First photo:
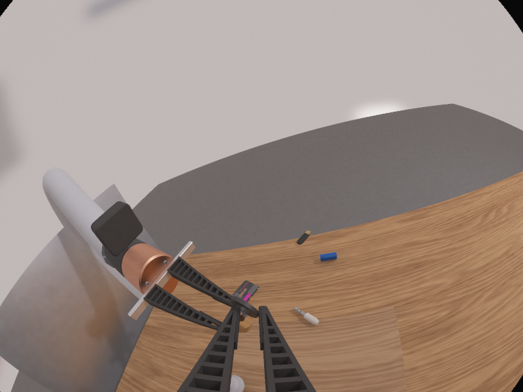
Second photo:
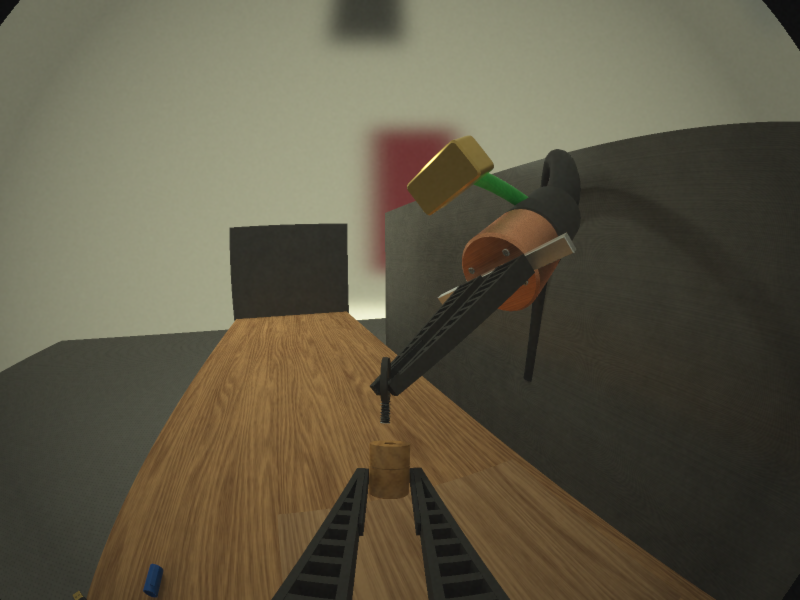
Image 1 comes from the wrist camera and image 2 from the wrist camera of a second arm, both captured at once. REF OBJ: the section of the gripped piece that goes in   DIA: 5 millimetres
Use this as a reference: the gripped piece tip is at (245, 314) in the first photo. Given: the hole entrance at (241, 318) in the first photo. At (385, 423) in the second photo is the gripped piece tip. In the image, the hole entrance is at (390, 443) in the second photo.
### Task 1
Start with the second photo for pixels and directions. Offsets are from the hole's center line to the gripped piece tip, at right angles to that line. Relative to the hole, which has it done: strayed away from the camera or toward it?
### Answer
away
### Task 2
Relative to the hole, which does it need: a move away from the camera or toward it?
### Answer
toward
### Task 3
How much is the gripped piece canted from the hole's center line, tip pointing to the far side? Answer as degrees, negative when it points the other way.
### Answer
0
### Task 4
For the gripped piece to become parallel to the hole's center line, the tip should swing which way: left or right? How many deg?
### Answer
0 degrees
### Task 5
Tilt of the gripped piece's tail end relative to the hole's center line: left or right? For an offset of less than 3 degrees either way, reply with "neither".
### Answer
neither
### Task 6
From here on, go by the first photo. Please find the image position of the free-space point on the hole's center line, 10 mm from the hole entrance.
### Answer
(240, 315)
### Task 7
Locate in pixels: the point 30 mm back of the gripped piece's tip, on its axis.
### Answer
(244, 303)
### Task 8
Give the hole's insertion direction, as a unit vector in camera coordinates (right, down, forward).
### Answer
[-0.03, 0.71, 0.70]
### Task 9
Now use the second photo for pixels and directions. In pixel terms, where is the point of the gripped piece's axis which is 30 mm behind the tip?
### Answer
(386, 358)
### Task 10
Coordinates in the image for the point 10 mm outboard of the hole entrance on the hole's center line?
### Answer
(390, 421)
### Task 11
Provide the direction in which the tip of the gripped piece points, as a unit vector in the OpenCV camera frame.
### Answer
[-0.02, 0.96, -0.27]
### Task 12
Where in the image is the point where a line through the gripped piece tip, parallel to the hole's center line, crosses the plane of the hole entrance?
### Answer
(384, 442)
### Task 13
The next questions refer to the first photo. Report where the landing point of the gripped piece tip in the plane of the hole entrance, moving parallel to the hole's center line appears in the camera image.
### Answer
(245, 316)
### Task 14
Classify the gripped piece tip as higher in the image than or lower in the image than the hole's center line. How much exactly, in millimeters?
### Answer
Higher, 1.2 mm
